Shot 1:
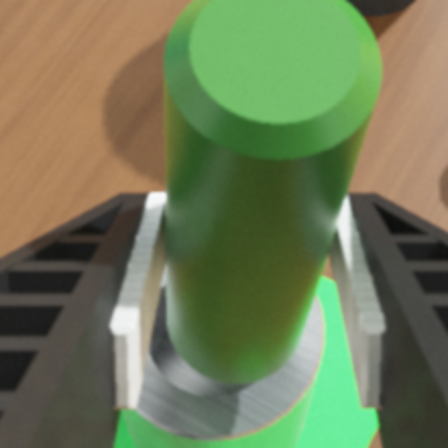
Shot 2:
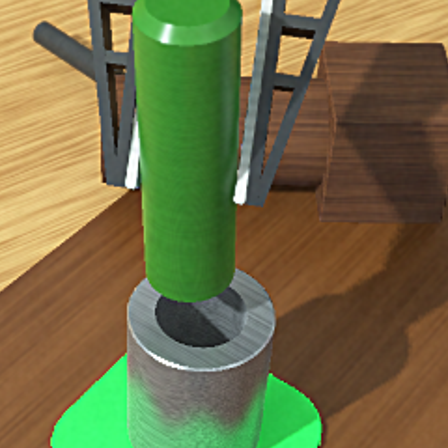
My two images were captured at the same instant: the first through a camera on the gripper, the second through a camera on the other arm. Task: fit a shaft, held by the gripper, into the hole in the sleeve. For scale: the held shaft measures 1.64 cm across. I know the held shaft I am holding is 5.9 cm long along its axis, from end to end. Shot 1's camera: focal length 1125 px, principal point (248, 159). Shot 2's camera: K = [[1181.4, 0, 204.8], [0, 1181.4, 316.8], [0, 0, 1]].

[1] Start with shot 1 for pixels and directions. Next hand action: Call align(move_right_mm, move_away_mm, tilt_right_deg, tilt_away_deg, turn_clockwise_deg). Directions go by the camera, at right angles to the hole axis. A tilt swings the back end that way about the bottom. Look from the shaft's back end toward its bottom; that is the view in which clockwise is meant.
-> align(-2.6, 1.7, -2, -1, 0)
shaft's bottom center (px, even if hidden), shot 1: (235, 321)
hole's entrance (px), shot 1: (214, 328)
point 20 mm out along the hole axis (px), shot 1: (212, 272)
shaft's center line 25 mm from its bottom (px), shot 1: (247, 237)
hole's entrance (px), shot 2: (201, 312)
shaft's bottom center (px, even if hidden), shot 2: (190, 275)
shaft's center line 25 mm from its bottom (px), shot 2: (189, 175)
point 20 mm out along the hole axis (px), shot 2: (206, 236)
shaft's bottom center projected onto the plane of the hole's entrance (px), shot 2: (188, 304)
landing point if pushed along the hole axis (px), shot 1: (234, 341)
